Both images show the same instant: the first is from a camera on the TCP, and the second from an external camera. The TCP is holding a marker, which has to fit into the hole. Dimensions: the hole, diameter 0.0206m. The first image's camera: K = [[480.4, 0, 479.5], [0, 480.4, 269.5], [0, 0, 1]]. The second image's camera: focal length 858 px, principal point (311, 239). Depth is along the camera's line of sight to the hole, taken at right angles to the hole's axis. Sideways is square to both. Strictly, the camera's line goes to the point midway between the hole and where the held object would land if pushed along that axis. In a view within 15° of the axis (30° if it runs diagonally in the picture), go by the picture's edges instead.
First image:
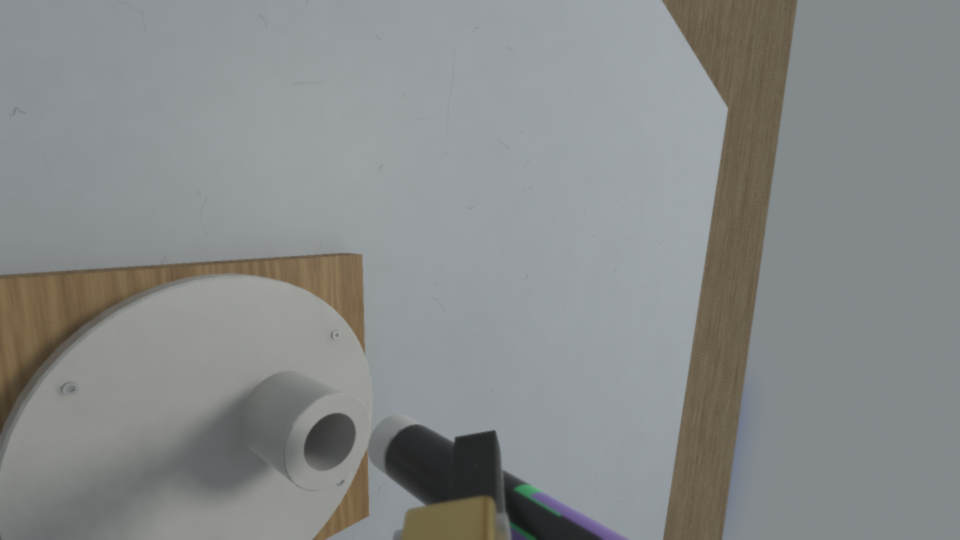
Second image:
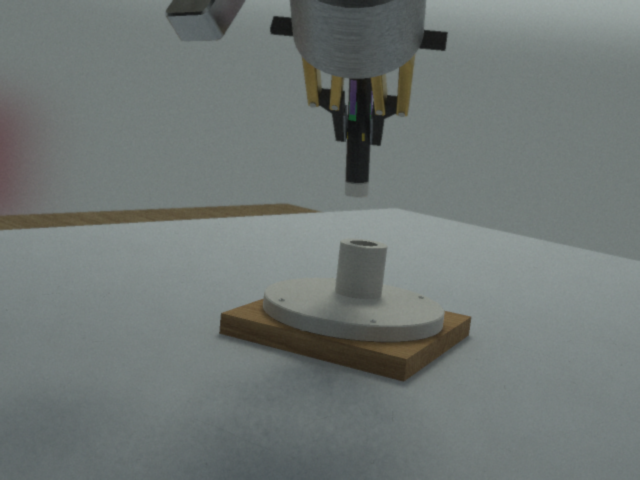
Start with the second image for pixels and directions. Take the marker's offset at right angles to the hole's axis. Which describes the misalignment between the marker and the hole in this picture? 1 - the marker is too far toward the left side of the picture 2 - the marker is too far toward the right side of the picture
1

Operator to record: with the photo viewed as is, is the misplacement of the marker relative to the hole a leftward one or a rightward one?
Leftward

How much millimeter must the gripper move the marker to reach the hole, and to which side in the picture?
9.2 mm to the right

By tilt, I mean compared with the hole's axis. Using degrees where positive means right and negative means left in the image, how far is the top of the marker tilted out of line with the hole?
-4°

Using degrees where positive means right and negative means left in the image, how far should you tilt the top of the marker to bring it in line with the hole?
4°

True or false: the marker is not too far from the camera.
False

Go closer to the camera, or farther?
Closer.

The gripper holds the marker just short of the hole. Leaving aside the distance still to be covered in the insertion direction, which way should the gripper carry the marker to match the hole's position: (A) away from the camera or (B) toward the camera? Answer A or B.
B

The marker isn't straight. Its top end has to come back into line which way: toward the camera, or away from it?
away

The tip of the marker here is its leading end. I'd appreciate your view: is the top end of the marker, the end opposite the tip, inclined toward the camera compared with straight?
Yes

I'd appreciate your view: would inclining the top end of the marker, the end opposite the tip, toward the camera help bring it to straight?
No
